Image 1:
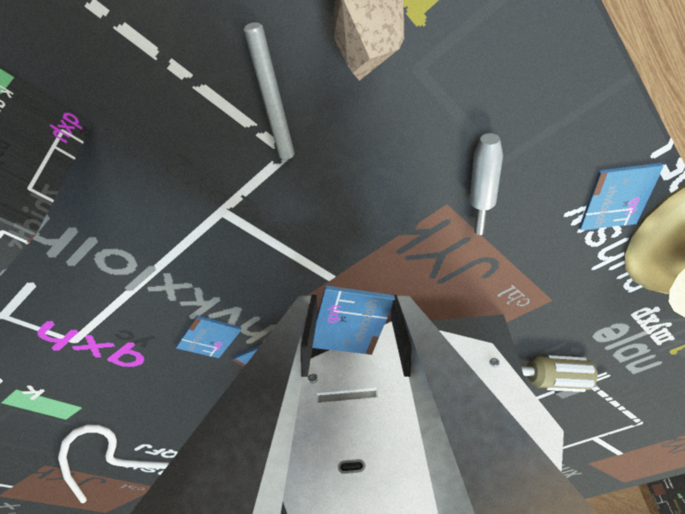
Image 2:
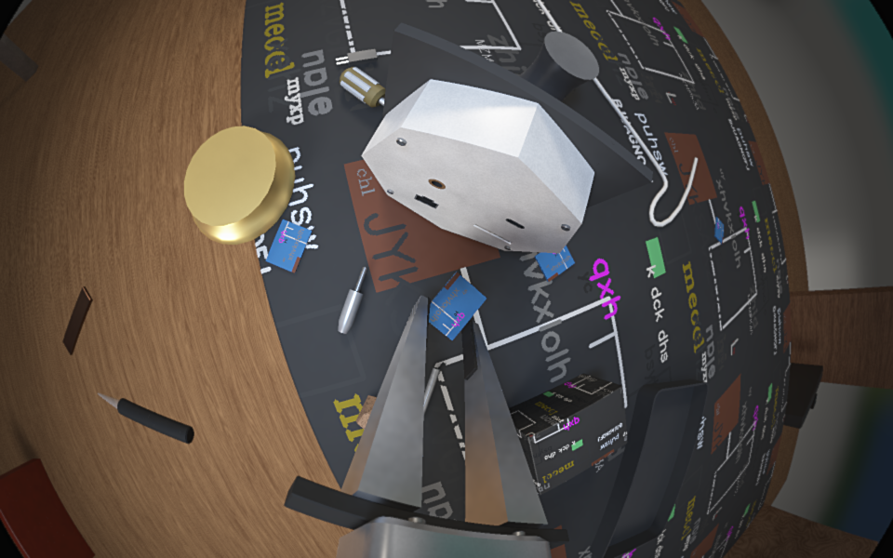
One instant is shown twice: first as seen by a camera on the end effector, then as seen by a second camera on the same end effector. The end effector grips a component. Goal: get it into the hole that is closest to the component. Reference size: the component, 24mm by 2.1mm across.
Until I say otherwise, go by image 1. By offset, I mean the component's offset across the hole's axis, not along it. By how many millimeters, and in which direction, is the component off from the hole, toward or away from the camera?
3 mm away from the camera
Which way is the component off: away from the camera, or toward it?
away
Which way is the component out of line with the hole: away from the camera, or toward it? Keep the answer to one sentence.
It is out of line away from the camera.
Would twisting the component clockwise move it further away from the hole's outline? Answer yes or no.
Yes
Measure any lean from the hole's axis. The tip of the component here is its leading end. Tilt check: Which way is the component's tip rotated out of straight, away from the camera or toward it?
The tip is rotated 4° toward the camera.
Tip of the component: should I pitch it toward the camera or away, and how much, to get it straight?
Away, 4°
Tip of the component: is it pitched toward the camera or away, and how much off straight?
Toward, 4°
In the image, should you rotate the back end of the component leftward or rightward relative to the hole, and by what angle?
Leftward, 17°
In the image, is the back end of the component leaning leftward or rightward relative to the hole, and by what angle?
Rightward, 17°
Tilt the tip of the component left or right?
Right
